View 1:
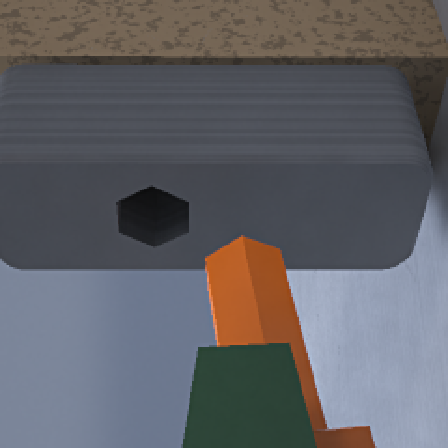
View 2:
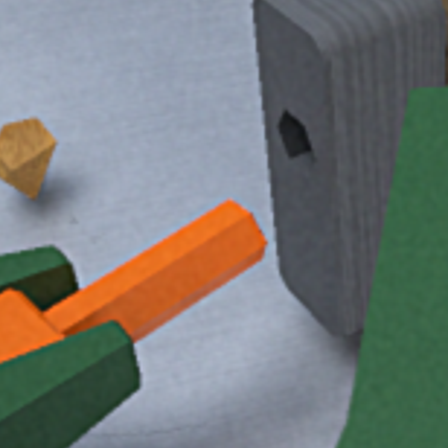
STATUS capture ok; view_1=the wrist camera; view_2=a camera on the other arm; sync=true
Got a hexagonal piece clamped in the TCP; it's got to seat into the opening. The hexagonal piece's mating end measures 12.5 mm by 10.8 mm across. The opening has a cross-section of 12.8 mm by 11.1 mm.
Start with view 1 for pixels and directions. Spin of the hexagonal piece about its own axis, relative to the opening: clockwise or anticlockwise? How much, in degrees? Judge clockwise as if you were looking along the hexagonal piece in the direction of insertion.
anticlockwise, 4.2°

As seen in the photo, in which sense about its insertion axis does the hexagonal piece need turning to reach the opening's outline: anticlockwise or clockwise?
clockwise

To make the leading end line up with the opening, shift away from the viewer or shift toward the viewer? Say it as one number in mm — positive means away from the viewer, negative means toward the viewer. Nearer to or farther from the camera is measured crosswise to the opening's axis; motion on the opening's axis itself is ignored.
0.3

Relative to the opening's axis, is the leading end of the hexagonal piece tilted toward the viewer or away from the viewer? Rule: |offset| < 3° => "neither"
away

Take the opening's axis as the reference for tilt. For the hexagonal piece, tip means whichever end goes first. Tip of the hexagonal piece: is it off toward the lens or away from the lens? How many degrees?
Away from the lens, 6.6°

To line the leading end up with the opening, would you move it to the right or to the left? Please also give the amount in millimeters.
left, 13.6 mm

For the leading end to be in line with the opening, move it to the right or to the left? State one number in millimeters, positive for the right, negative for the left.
-13.6

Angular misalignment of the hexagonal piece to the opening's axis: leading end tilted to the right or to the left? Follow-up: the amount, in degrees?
left, 5.0°

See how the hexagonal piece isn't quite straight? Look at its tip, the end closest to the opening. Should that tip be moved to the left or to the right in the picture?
Right
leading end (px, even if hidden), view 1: (243, 268)
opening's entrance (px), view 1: (153, 217)
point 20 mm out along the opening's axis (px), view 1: (148, 314)
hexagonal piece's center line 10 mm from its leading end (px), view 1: (252, 313)
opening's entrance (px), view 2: (296, 143)
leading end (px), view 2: (247, 228)
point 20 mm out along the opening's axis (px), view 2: (194, 185)
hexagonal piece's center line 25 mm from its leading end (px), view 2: (127, 304)
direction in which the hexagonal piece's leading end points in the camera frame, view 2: [0.72, -0.48, 0.51]
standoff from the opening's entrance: 11.3 mm
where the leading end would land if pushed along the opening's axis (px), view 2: (302, 204)
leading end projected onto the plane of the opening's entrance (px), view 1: (240, 215)
